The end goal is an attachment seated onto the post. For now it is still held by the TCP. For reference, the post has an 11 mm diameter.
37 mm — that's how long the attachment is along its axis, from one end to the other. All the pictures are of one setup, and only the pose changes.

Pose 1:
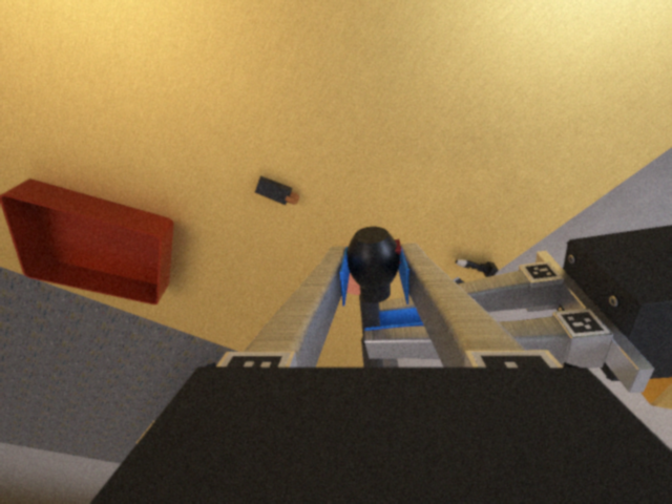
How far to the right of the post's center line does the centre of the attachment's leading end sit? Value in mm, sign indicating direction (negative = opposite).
3.7

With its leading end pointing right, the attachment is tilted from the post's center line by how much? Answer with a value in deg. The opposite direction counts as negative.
1

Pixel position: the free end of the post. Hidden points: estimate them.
[368, 296]

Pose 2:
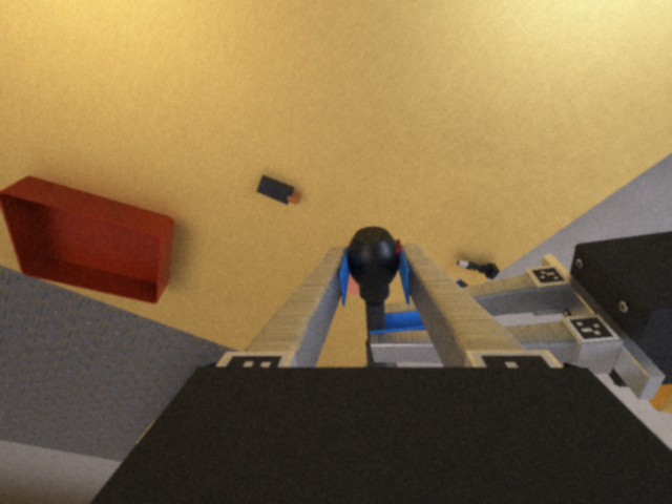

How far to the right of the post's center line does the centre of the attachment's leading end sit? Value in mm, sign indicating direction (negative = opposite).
0.0

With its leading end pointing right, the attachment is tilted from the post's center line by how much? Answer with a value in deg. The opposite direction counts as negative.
0

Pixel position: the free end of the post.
[374, 299]

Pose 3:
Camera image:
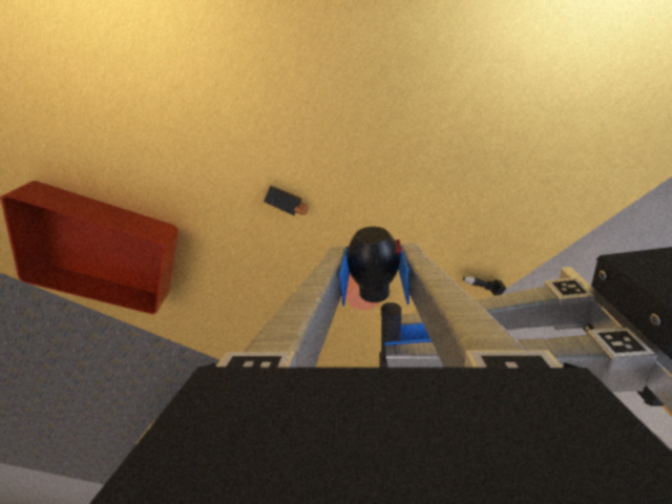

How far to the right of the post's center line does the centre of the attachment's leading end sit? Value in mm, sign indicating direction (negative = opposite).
-8.9

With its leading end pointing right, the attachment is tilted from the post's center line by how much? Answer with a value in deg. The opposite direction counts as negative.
1

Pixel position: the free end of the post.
[391, 308]

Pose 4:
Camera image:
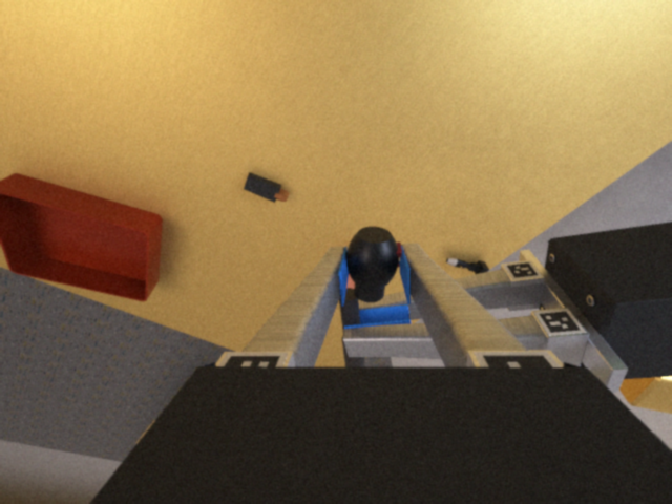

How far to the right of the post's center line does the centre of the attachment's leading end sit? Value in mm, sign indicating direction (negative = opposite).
11.5

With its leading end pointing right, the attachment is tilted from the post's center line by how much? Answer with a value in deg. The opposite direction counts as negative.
-7

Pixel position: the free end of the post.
[348, 294]

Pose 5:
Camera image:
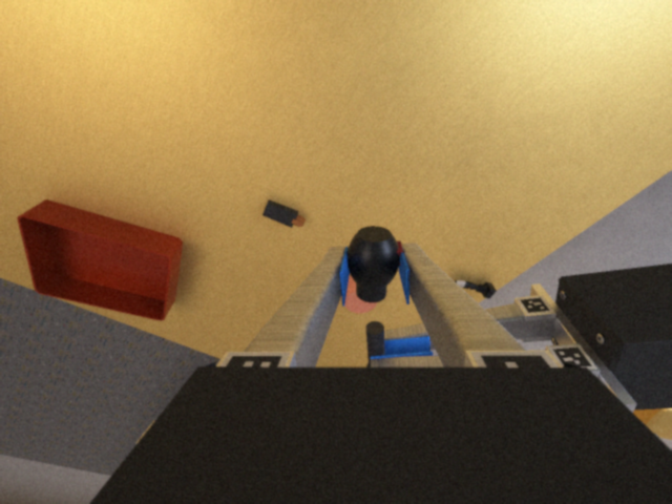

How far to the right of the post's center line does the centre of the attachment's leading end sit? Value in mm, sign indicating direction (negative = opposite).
-1.2

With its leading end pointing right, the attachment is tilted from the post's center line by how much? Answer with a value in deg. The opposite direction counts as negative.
-5

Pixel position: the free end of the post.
[374, 327]
